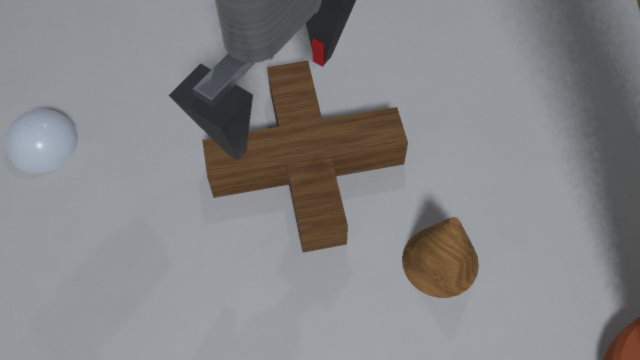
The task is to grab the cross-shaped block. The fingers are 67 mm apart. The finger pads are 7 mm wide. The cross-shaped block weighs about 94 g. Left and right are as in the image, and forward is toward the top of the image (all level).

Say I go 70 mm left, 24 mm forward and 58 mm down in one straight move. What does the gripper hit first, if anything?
Nothing
